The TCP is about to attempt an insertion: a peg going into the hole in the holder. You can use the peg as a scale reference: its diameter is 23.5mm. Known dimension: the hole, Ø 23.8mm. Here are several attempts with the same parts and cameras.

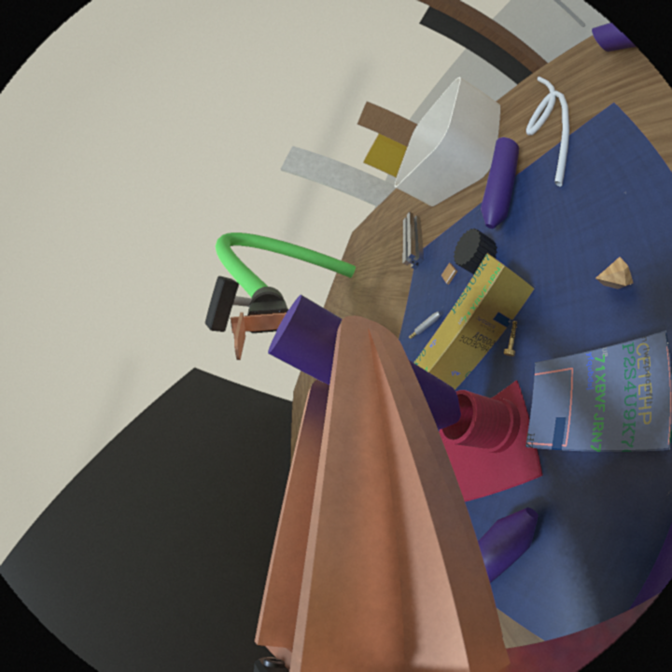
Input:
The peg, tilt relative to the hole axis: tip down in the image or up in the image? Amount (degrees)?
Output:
down, 8.9°
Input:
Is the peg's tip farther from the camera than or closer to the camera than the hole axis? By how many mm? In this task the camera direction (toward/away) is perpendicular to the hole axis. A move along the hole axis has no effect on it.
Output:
farther, 0.1 mm
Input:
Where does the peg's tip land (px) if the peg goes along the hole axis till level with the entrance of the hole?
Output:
(456, 416)
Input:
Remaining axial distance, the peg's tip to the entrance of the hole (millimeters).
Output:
1.0 mm

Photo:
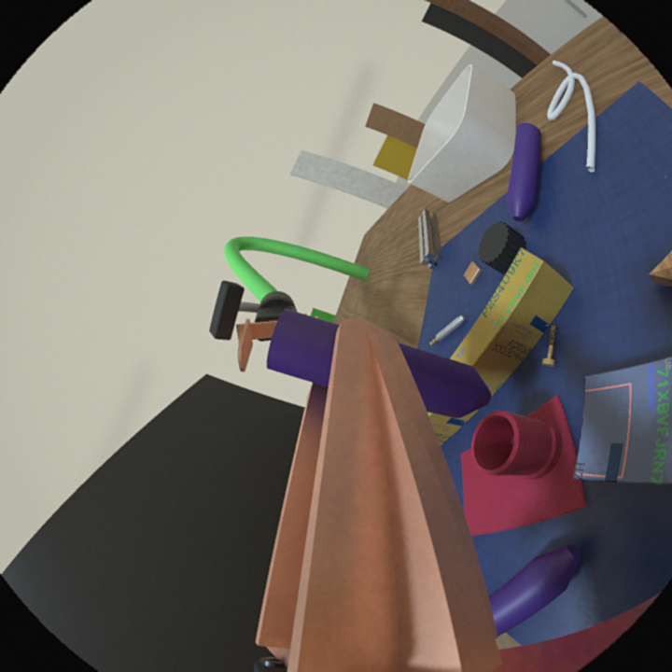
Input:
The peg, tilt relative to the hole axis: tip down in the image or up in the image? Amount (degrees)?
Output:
up, 1.0°
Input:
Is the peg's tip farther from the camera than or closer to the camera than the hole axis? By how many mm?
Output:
farther, 10.3 mm
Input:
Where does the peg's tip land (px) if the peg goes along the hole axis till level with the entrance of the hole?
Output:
(488, 398)
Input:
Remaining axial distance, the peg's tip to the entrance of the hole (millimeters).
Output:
1.8 mm

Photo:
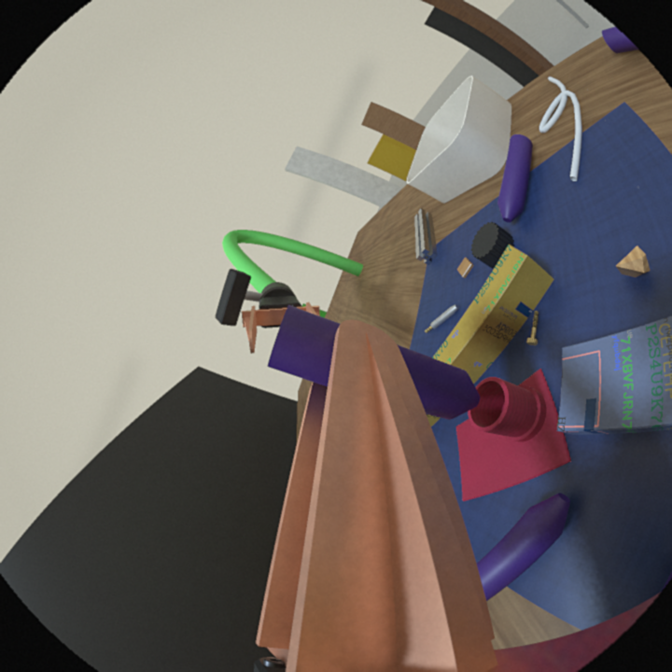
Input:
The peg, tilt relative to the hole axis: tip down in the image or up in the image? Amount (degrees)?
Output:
0.0°
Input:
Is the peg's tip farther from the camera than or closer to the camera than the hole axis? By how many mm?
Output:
0.0 mm
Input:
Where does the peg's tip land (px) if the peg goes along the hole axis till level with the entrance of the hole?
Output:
(486, 403)
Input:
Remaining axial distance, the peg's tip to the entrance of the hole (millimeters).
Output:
9.7 mm

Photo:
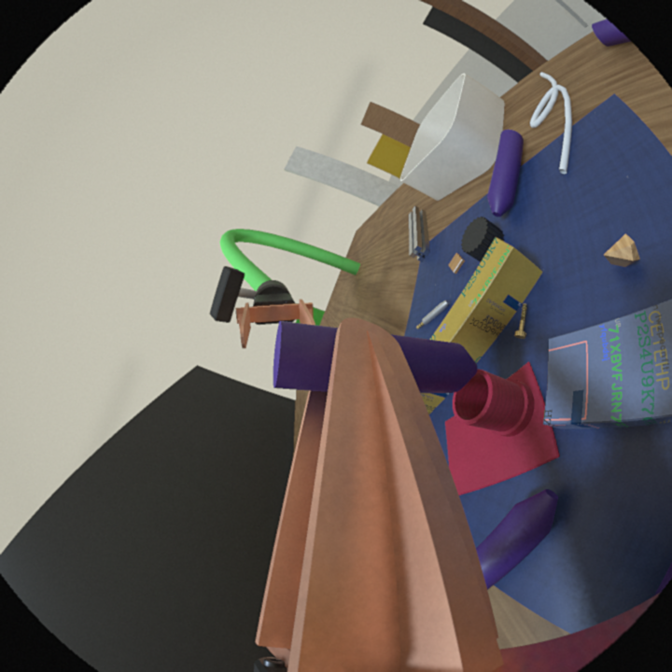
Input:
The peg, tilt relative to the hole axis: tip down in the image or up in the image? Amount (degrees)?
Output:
up, 12.4°
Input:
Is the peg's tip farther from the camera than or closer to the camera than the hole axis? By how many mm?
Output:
farther, 4.7 mm
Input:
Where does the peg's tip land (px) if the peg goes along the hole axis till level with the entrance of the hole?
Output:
(473, 369)
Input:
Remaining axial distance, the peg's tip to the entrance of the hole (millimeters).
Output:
1.4 mm

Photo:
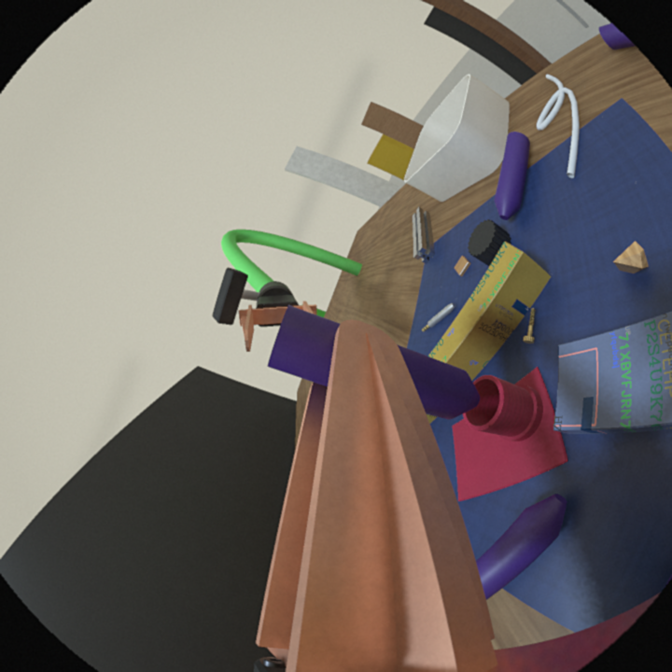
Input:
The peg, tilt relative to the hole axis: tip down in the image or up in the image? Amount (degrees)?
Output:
0.0°
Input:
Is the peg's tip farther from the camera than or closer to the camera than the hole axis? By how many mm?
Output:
0.0 mm
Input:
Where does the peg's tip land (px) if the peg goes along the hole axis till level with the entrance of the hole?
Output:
(481, 402)
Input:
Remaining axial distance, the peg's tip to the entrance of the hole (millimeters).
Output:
5.5 mm

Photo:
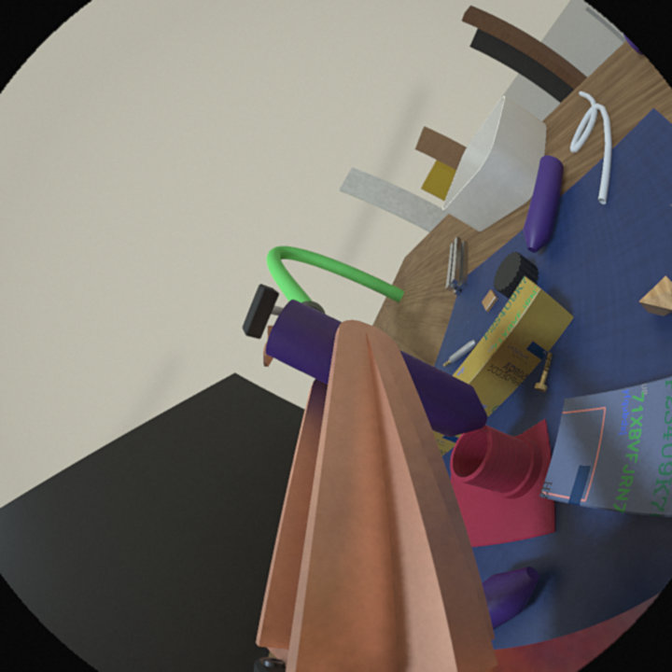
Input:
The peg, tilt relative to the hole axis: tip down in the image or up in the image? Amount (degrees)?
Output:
up, 0.2°
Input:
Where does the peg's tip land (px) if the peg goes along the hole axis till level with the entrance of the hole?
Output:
(485, 422)
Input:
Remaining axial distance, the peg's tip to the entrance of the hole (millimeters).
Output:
2.3 mm

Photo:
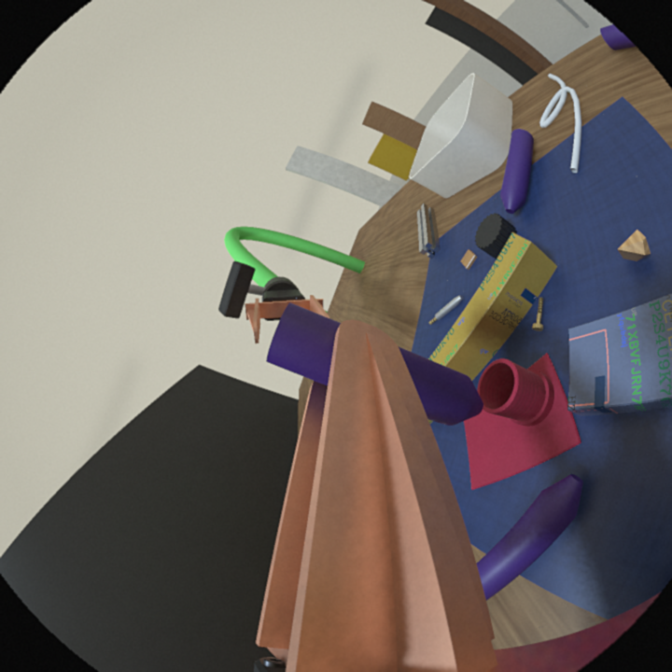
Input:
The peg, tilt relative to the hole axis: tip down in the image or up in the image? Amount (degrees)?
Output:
down, 2.3°
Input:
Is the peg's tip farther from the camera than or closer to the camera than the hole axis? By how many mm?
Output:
closer, 3.3 mm
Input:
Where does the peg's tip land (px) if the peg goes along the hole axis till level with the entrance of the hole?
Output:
(492, 411)
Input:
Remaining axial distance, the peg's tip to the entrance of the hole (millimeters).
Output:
11.4 mm

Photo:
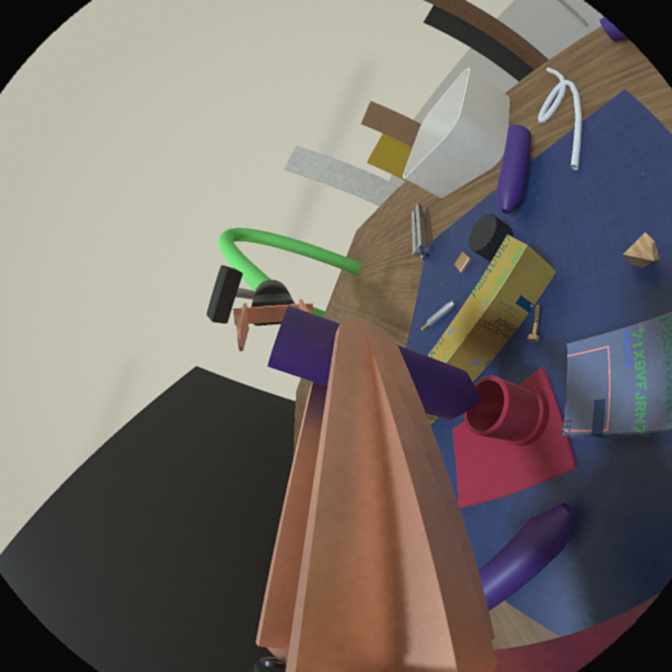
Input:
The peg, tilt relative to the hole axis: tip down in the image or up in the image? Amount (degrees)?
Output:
0.0°
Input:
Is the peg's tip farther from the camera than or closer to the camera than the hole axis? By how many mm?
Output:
farther, 7.6 mm
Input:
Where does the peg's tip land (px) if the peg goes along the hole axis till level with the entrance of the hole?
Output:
(474, 400)
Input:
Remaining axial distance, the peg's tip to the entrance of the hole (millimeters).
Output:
0.1 mm
